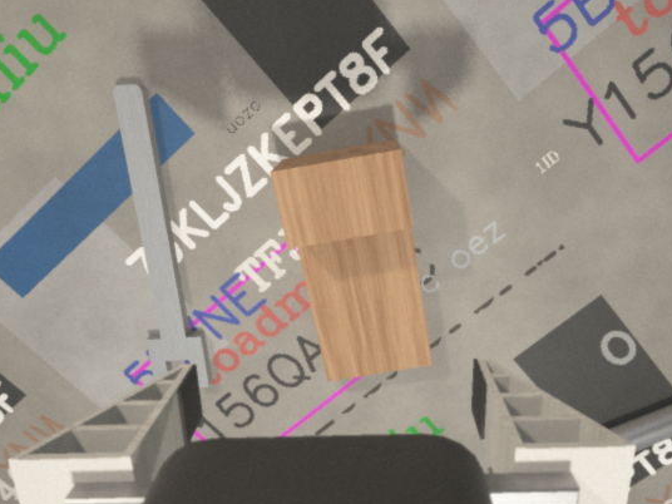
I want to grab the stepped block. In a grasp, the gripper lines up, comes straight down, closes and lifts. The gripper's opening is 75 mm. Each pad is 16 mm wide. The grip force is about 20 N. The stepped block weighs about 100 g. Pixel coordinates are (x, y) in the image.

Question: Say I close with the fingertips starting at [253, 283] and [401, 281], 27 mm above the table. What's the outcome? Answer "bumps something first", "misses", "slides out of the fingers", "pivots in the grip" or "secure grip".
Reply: misses
